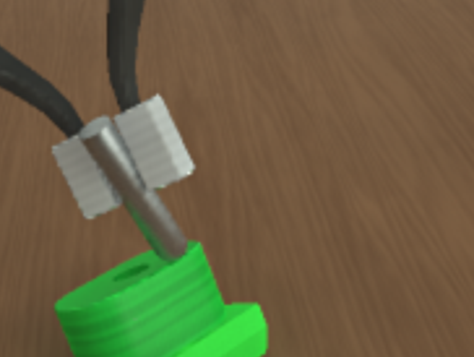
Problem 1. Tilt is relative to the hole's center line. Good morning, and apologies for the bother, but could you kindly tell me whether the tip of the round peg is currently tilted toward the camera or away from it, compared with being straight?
Away

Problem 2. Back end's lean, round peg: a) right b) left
b

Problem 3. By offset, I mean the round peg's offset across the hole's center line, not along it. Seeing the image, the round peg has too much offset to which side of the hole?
The right
